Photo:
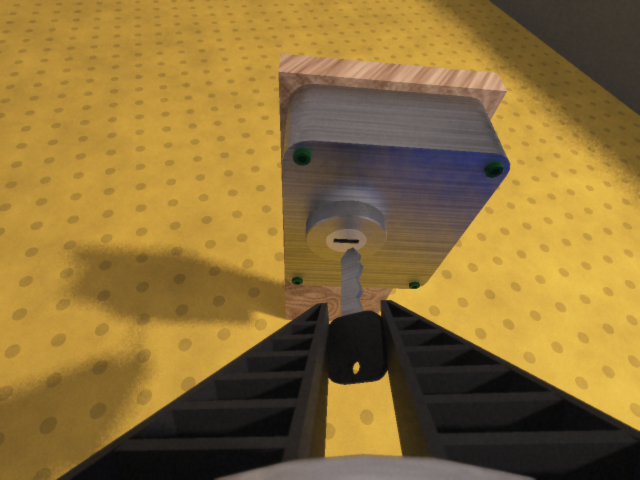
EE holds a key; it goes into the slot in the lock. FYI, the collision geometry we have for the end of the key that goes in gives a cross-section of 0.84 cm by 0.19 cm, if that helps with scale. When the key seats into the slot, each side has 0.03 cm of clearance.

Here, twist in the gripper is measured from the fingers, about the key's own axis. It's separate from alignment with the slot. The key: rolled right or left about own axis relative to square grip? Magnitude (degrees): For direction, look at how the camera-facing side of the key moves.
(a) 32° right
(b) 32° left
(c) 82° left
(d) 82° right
b
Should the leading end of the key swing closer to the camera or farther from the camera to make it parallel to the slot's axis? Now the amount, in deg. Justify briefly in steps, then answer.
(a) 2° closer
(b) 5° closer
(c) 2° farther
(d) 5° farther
Leading end at [351, 249]
30 mm back along its center line: [354, 334]
If it were straight, that would be at [356, 333]
The difference has a component of 0.9 px farther from the camera
At about 1.08 px/mm, that's 0.9 / 1.08 = 0.8 mm
Its rear end leans asin(0.8 / 30) = 2° that way, so its leading end points closer to the camera
Answer: c
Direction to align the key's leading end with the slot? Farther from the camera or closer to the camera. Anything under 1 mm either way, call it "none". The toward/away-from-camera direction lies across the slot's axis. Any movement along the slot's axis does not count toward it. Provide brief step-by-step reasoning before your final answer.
Leading end at [351, 249], slot at [346, 241]
Gap along the axis ≈ 2.0 mm
Pushed straight in, it lands at [351, 244]
Its miss has a component of 4.0 px farther from the camera
Scale that way ≈ 1.56 px/mm
Offset = 4.0 / 1.56 = 2.6 mm
Answer: Closer
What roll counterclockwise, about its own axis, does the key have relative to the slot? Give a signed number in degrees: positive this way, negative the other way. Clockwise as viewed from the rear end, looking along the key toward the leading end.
42
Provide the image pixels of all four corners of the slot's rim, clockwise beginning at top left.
[333, 238], [359, 239], [358, 243], [333, 242]
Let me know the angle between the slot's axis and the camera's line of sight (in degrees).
56°
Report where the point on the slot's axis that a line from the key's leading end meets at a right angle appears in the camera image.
[346, 245]
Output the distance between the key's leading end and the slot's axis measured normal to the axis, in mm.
3.1 mm
